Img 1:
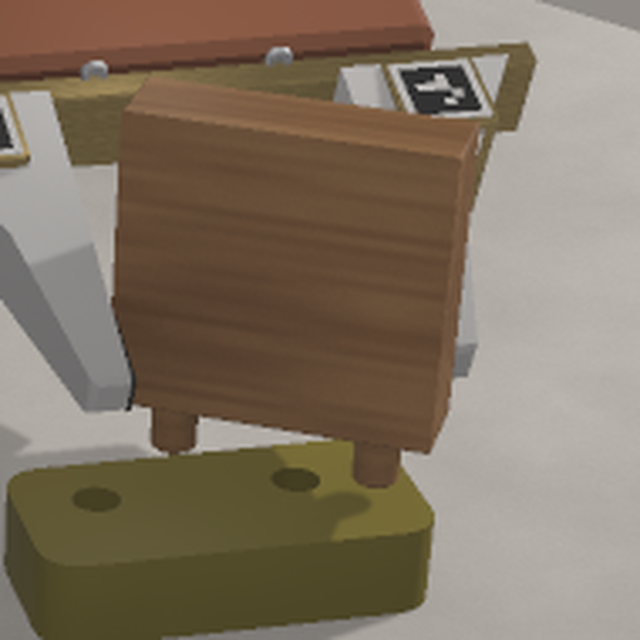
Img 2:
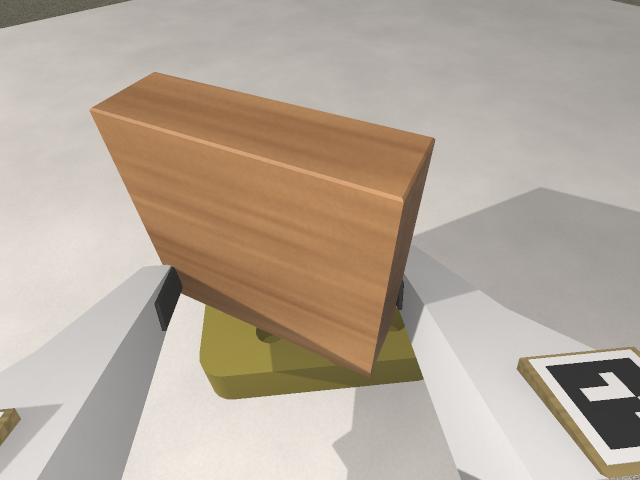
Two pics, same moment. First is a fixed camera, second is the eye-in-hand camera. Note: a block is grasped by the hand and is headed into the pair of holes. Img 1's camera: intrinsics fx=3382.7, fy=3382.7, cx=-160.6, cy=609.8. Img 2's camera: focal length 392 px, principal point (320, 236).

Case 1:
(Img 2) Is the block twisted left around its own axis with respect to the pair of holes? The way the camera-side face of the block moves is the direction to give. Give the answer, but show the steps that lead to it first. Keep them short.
Across its lower end, its midline runs from (219, 299) to (354, 358)
Matched to the pair of holes, that would run from (205, 334) to (359, 320)
So it's rolled about 31° left
Answer: yes
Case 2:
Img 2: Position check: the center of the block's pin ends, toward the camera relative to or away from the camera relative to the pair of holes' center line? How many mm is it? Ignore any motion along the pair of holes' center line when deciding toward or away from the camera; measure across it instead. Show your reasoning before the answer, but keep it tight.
Img 2: lower end at (283, 327), pair of holes at (331, 324)
Img 1: lower end at (273, 461), pair of holes at (196, 489)
Let g be the gap along the axis, d the offset away from img 2's camera, and s the offset to the right in img 2
s ≈ -13.8 mm
In img 2 it looks -1.2 mm out along the axis: 0.51 g + 0.85 d + 0.1 s = -1.2
In img 1 it looks 5.5 mm out along the axis: 0.87 g - 0.47 d - 0.14 s = 5.5
Solving: g = 3.2 mm, d = -1.7 mm
Answer: toward, 1.7 mm
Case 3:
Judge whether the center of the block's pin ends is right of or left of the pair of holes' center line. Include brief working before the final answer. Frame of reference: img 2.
Lower end at (283, 327), pair of holes at (331, 324)
Gap along the axis ≈ 3.1 mm
Pushed straight in, it lands at (284, 332)
Its miss has a component of 48.1 px left
Scale that way ≈ 3.49 px/mm
Offset = 48.1 / 3.49 = 13.8 mm
Answer: left
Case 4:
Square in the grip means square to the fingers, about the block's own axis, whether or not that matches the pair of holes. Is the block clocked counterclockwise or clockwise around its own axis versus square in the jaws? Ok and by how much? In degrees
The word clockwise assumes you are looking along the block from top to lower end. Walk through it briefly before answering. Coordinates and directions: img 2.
Across its lower end, its midline runs from (219, 299) to (354, 358)
Square in the fingers, that would run from (205, 334) to (359, 320)
So it's rolled about 31° clockwise
Answer: clockwise, 31°
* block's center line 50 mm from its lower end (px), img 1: (294, 193)
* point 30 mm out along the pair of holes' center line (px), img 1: (207, 331)
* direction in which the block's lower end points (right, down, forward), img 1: [0.00, 0.85, 0.52]
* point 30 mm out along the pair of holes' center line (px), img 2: (333, 256)
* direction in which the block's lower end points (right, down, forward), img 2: [0.01, 0.69, 0.73]
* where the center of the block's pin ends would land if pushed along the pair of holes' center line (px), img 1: (271, 477)
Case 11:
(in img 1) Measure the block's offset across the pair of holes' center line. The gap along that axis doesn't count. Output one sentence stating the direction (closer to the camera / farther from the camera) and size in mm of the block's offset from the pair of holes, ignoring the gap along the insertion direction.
The block is 5.8 mm farther from the camera.
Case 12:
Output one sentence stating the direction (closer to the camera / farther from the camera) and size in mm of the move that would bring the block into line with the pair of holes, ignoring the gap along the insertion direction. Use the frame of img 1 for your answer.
Move it 5.8 mm closer to the camera.
